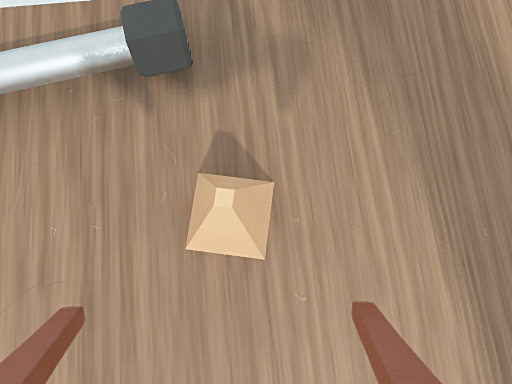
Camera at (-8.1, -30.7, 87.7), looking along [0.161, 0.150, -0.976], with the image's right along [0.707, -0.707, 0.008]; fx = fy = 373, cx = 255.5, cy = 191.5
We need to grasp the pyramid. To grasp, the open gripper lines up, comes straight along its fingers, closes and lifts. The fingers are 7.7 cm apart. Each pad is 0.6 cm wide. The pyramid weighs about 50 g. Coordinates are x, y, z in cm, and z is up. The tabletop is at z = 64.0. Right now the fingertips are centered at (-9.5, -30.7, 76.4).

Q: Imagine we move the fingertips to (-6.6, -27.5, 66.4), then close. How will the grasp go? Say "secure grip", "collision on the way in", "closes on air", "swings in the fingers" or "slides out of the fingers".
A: secure grip

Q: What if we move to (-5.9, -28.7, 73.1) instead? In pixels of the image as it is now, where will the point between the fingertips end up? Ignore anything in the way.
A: (257, 200)

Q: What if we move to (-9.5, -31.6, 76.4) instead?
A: (239, 333)

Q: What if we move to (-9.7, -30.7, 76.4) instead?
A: (213, 316)
